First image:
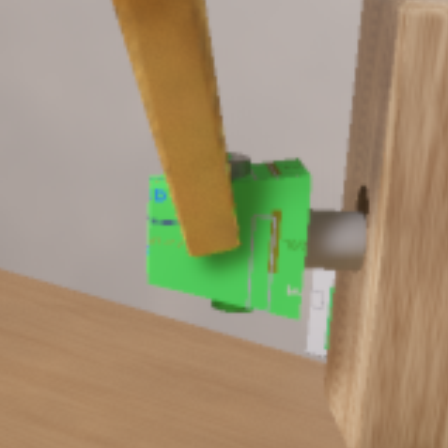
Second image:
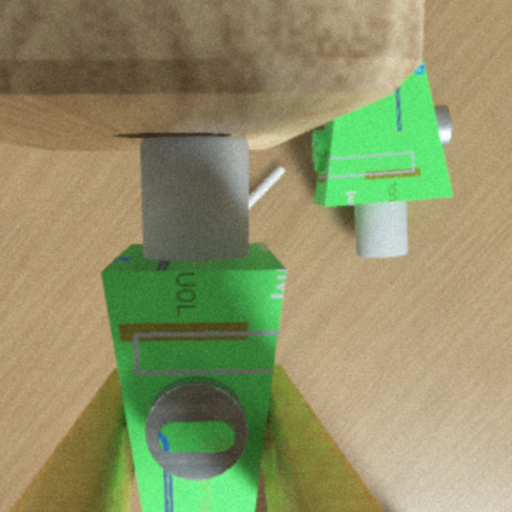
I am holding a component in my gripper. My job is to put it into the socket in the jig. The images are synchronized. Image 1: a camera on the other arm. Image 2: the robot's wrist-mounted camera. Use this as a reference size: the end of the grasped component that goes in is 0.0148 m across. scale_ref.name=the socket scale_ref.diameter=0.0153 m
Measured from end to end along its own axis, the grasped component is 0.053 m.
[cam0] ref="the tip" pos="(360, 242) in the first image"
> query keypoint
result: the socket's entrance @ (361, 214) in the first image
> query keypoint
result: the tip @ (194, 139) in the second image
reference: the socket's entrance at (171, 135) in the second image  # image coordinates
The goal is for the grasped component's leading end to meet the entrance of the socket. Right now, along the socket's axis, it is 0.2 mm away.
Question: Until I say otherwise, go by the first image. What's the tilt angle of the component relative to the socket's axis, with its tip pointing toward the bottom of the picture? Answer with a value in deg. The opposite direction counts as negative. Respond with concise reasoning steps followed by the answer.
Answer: Tip at (360, 242)
50 mm back along its center line: (160, 230)
If it were straight, that would be at (160, 230)
The difference has a component of 0.0 px toward the bottom of the picture
At about 4.17 px/mm, that's 0.0 / 4.17 = 0.0 mm
Its rear end leans asin(0.0 / 50) = 0° that way
So: 0
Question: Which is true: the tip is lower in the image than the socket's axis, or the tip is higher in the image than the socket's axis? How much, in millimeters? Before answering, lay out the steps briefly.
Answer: Tip at (360, 242), socket at (361, 214)
Gap along the axis ≈ 0.2 mm
Pushed straight in, it lands at (361, 242)
Its miss has a component of 27.3 px toward the bottom of the picture
Scale that way ≈ 4.03 px/mm
Offset = 27.3 / 4.03 = 6.8 mm
So: 6.8 mm lower
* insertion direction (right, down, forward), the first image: [0.98, 0.01, 0.22]
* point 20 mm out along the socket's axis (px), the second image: (174, 290)
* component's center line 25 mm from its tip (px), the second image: (197, 318)
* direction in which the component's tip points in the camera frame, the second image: [-0.01, -0.98, -0.19]
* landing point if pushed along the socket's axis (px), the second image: (194, 137)
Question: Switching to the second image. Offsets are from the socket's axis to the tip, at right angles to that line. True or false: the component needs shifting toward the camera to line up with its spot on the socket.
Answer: True
